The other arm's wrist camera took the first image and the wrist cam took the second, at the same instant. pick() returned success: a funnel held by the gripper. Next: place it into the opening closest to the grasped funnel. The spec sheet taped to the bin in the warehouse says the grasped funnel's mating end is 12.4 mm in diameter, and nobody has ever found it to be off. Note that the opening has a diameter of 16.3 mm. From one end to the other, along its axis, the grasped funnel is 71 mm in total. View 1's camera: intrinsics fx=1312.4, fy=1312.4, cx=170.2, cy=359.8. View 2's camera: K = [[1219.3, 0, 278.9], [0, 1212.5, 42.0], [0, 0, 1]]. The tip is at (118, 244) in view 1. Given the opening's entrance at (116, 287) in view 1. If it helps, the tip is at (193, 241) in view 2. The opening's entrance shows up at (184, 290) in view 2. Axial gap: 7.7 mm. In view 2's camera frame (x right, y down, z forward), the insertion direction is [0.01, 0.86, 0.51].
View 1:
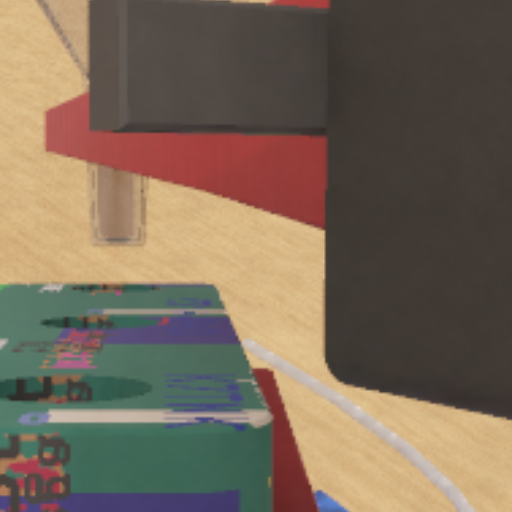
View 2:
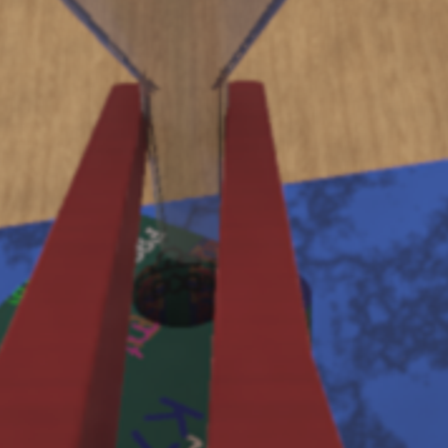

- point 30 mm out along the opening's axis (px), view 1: (115, 118)
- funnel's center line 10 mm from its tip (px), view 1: (117, 188)
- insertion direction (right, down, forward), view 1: [0.00, 0.99, 0.14]
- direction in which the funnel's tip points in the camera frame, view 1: [0.00, 0.99, 0.14]
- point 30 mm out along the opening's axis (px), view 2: (173, 128)
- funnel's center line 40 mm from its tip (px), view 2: (179, 9)
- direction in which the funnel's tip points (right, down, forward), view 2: [0.01, 0.86, 0.51]
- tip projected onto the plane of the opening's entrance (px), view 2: (195, 280)
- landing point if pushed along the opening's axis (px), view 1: (118, 286)
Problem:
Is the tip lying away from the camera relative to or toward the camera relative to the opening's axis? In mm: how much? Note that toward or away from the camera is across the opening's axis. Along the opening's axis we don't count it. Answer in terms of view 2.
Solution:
away, 2.2 mm
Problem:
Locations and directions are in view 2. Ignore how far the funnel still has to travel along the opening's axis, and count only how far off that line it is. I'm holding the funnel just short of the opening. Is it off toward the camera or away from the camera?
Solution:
It's off away from the camera.
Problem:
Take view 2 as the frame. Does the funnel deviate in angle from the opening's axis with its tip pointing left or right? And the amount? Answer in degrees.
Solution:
0°
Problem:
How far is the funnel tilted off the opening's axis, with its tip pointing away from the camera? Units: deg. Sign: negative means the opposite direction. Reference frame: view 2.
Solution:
0
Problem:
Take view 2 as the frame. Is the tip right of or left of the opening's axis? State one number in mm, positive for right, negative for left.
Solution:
1.8
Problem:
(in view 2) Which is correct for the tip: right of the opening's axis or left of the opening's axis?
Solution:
right
